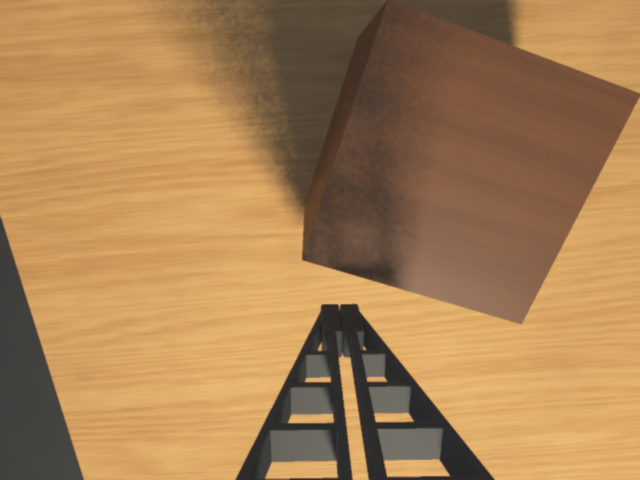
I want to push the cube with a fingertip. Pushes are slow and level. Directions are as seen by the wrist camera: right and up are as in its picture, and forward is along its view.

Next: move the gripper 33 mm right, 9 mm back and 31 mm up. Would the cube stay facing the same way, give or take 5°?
No

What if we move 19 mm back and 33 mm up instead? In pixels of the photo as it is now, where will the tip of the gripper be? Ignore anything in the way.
[342, 218]
